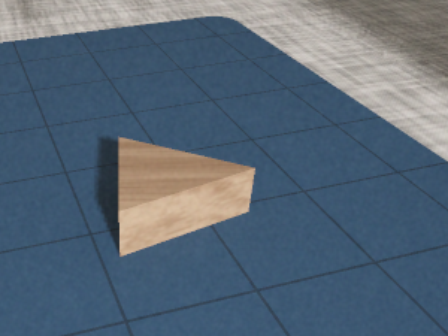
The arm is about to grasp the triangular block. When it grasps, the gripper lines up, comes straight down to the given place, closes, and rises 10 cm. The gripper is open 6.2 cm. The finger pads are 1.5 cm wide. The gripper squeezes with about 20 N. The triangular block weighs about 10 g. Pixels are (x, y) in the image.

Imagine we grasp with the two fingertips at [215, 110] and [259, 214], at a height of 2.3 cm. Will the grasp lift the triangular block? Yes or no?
No
